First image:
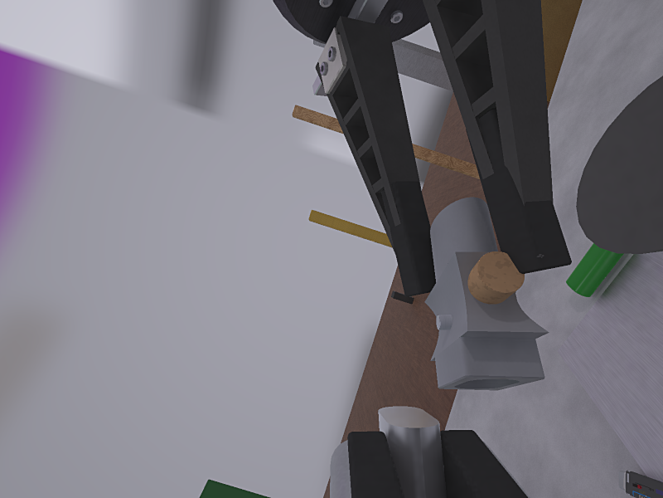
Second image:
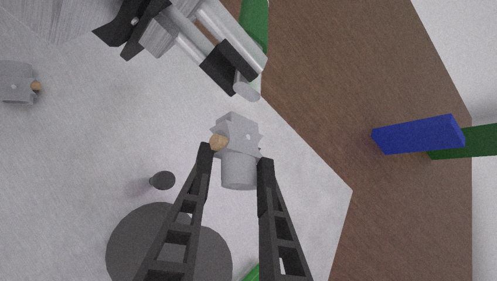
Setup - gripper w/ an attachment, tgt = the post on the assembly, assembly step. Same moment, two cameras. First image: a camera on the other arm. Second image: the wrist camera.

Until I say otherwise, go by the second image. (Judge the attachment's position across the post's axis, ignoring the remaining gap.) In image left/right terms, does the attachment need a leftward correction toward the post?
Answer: No
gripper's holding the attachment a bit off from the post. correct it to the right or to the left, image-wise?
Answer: to the right
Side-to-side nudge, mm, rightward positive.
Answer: 4.4 mm
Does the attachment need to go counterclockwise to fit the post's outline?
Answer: Yes
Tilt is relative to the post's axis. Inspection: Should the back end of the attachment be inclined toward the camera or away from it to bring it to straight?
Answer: The back end should be inclined 11° toward the camera.
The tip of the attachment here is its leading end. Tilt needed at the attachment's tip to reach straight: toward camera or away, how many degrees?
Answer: Away, 11°
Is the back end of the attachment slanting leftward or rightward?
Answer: It slants rightward.
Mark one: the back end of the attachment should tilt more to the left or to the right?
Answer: left
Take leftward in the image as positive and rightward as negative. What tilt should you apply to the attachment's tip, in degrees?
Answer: -8°
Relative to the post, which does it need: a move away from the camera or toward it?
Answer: toward
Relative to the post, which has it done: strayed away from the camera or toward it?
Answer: away
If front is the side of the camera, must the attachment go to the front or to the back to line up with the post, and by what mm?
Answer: To the front, 25.4 mm.
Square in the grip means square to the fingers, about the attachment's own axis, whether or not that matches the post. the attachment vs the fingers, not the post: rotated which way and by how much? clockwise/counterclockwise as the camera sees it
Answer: clockwise, 27°
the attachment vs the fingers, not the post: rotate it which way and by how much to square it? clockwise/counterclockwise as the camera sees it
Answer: counterclockwise, 27°
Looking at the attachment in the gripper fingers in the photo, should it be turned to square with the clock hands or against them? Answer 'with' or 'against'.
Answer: against
